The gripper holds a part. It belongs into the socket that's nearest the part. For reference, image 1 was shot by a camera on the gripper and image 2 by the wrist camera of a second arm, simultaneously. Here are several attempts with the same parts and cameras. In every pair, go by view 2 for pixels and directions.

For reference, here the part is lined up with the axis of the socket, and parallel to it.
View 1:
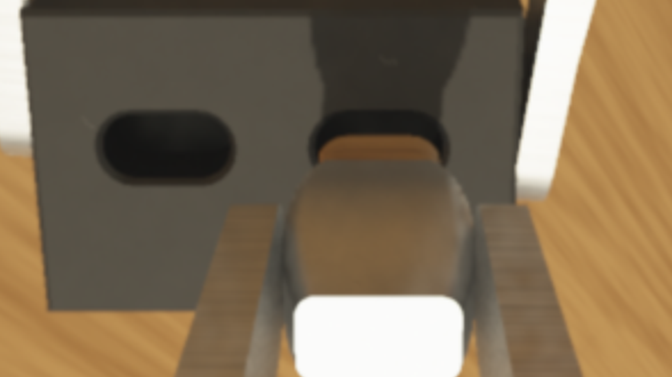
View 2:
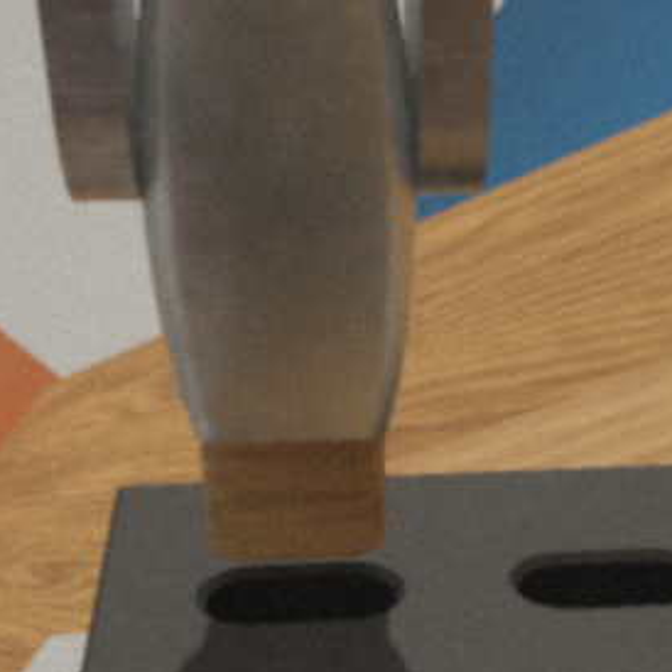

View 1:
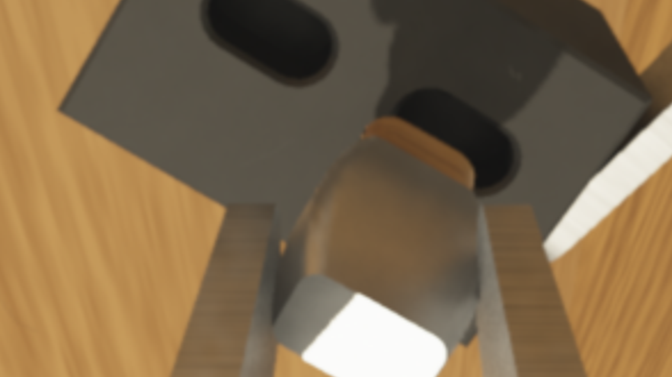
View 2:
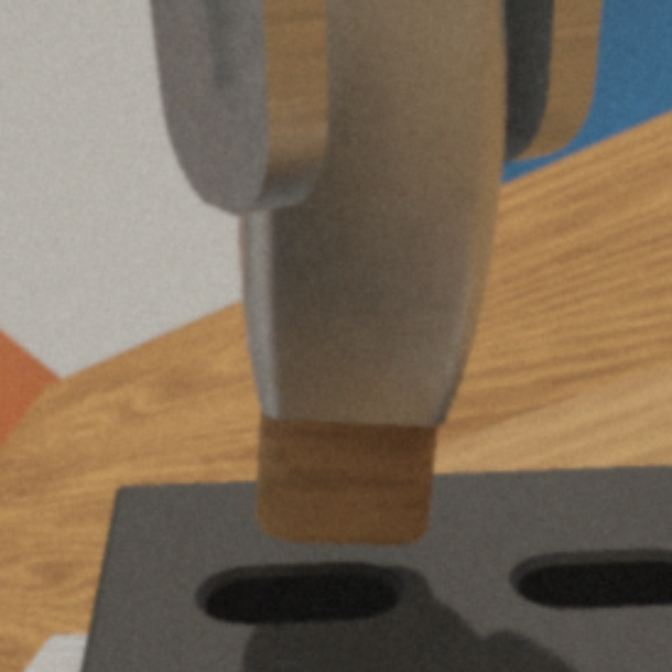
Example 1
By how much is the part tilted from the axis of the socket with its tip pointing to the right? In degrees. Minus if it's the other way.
-6.1
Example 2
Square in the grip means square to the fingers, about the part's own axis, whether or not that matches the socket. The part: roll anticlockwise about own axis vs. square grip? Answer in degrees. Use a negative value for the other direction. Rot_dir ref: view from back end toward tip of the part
-28.8

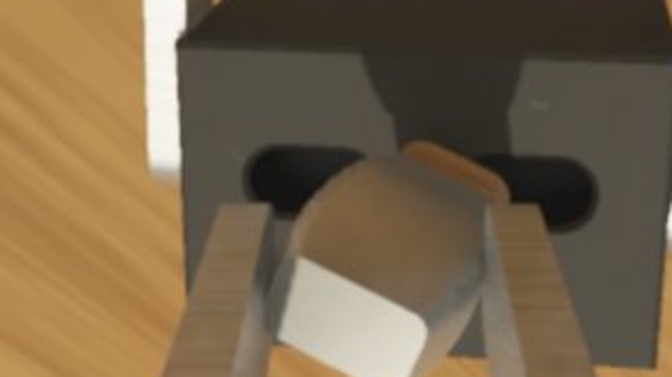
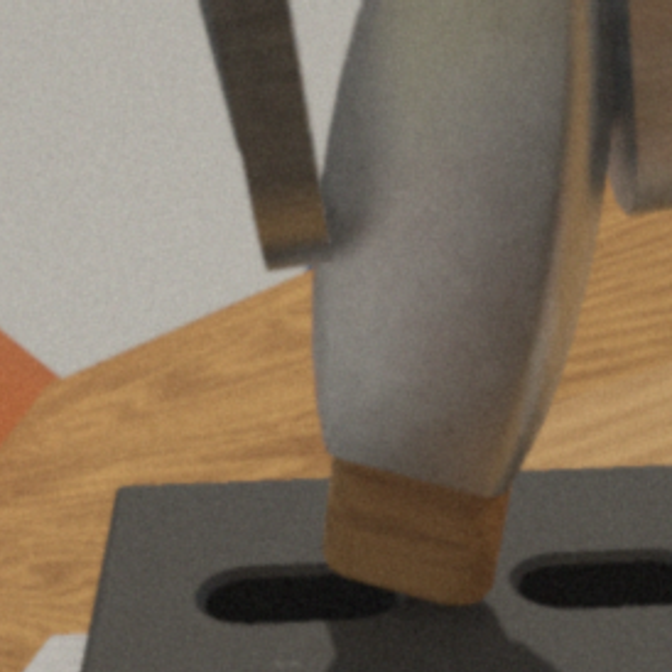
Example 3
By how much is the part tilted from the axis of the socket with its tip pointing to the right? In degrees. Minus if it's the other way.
-7.9
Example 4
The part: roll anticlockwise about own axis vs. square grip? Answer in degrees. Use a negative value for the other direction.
-22.6

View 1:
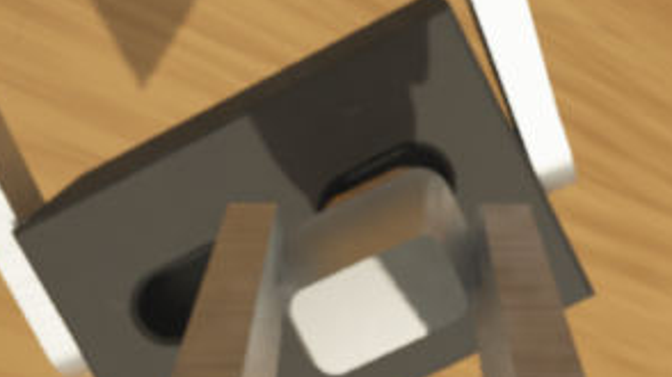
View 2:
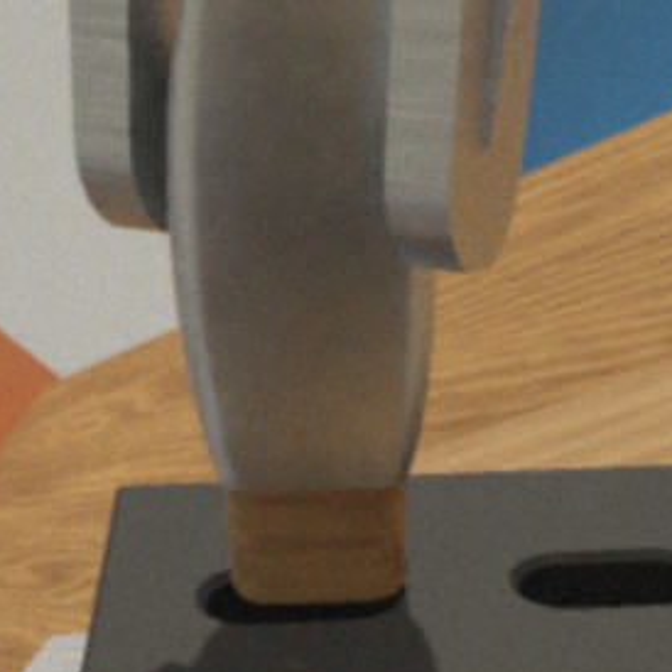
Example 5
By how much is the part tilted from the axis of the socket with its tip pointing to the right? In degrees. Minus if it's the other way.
0.0
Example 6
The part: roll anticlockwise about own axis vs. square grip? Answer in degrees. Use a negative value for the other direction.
26.0
